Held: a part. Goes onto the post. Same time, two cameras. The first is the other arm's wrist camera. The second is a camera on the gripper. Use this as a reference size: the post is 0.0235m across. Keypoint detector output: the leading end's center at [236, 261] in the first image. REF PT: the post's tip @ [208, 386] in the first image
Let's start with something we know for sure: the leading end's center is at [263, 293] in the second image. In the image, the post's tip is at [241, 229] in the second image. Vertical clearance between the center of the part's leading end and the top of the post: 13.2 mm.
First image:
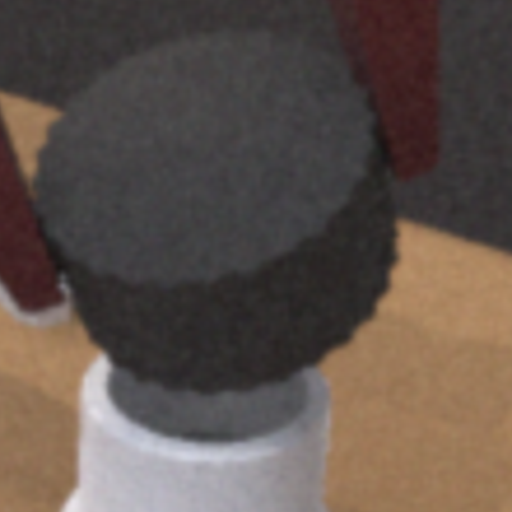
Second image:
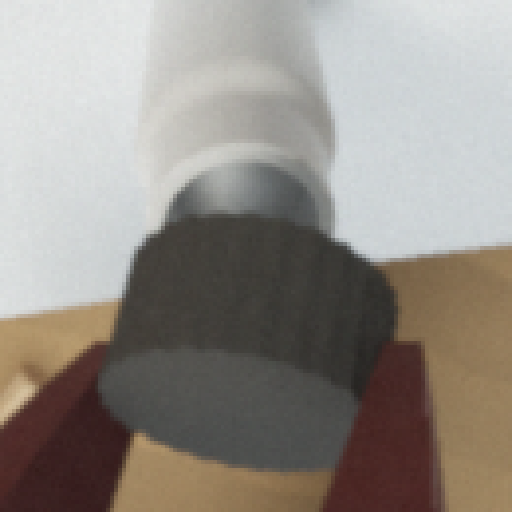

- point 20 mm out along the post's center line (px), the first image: [221, 196]
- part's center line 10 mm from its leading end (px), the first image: [213, 188]
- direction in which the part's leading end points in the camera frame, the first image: [0.15, 0.71, 0.69]
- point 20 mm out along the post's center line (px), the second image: [252, 341]
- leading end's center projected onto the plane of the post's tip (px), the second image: [256, 223]
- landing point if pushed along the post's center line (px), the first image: [227, 383]
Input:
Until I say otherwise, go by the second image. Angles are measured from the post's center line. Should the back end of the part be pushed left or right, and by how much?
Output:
Right, 16°
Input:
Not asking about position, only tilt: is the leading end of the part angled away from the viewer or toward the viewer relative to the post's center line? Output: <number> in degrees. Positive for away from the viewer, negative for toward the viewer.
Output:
-20
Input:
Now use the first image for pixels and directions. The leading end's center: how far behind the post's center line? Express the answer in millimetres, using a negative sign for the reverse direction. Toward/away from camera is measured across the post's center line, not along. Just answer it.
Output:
1
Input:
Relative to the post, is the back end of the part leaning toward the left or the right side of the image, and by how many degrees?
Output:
Toward the left side, 15 degrees
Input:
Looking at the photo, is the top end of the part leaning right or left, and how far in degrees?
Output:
Left, 15°
